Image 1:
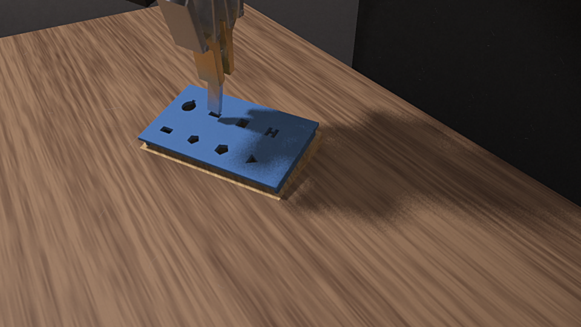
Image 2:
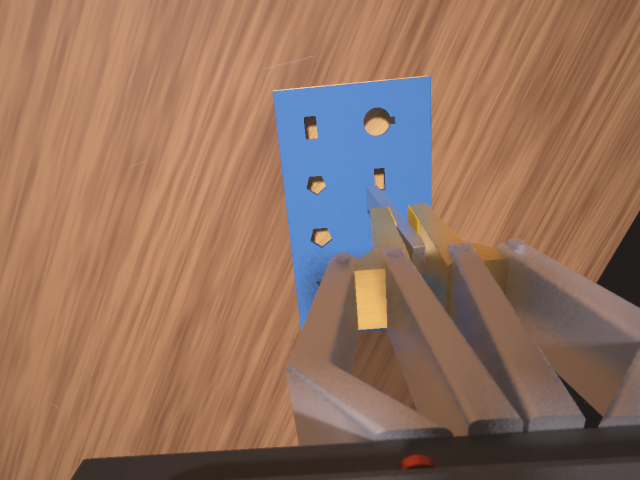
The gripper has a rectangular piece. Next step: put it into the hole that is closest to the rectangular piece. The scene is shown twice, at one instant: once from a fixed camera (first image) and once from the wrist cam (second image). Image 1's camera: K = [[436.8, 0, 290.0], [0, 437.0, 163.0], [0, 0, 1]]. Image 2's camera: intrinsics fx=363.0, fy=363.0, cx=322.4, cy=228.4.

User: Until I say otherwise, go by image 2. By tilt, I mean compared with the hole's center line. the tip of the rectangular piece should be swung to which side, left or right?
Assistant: right

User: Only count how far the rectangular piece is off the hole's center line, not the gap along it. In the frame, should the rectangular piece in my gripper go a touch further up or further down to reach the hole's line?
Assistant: up

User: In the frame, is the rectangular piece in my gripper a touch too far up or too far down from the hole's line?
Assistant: down

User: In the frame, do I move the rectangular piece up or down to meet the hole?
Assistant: up

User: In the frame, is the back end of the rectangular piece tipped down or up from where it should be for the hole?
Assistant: down

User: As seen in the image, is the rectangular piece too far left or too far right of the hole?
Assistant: Too far left

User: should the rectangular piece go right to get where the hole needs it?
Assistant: yes
